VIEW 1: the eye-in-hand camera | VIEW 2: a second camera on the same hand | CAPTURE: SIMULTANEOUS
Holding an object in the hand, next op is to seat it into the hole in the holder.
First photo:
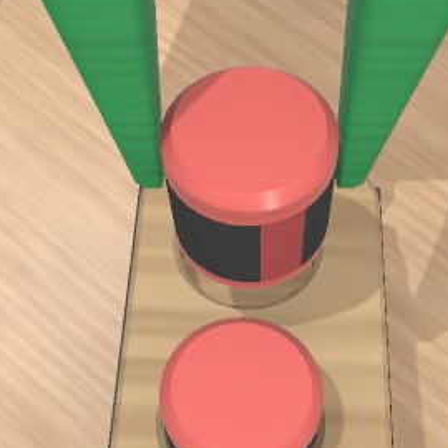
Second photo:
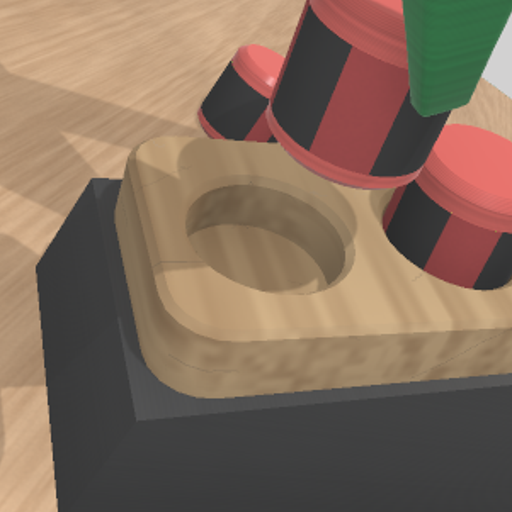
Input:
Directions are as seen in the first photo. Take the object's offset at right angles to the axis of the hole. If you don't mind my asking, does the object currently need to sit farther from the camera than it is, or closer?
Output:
farther
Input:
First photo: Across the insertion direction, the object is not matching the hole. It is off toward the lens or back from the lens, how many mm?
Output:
Toward the lens, 7 mm.
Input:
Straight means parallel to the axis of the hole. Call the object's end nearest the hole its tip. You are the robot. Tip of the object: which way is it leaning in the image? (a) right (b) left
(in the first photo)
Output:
a
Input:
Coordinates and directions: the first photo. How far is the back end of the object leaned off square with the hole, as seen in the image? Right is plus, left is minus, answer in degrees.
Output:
-2°
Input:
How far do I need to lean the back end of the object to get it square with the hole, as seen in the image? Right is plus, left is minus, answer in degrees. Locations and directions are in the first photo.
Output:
2°
